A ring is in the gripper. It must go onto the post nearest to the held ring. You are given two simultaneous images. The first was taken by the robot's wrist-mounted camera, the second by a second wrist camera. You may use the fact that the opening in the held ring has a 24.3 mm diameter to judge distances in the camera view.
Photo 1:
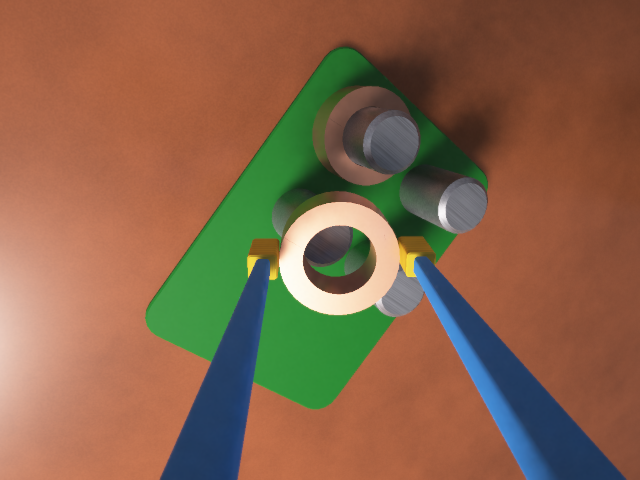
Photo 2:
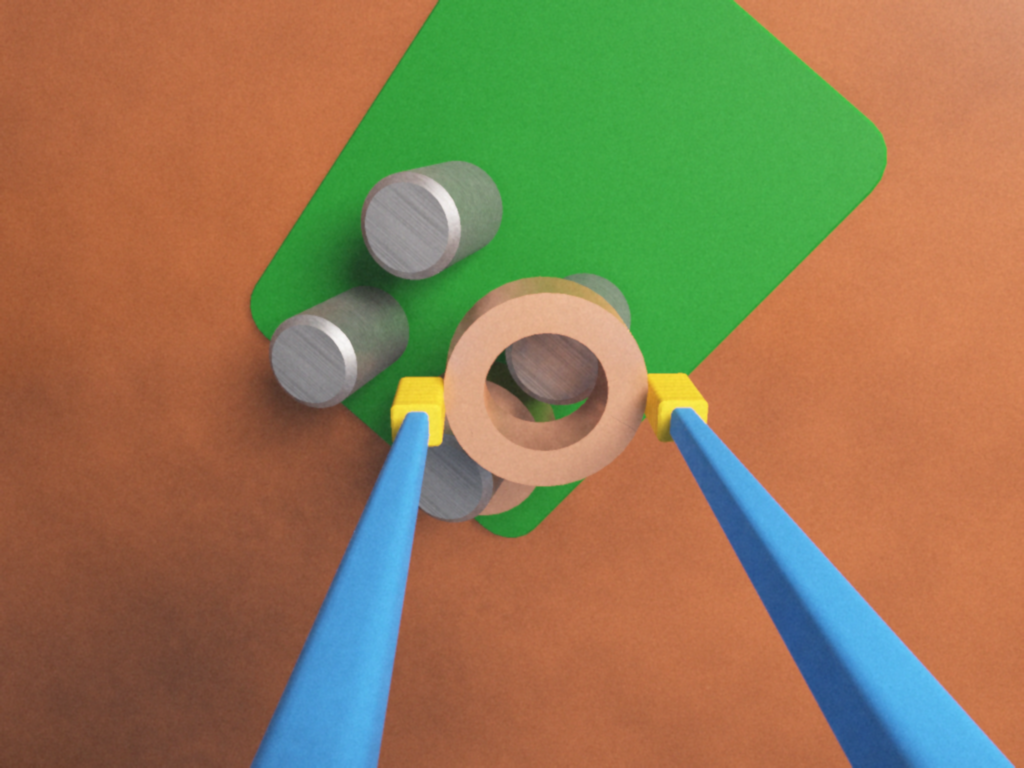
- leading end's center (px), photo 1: (336, 245)
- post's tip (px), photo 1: (325, 238)
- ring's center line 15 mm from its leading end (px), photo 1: (339, 260)
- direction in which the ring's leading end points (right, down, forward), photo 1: [-0.03, -0.32, 0.95]
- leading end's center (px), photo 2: (540, 369)
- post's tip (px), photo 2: (554, 357)
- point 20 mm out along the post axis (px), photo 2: (532, 386)
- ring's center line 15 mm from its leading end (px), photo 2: (546, 392)
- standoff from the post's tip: 8.4 mm
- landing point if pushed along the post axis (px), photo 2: (550, 357)
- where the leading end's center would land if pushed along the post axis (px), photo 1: (328, 238)
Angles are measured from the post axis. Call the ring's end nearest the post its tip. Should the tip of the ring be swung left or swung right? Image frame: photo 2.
It should be swung right.
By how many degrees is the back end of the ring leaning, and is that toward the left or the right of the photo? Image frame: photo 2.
18°, toward the right.
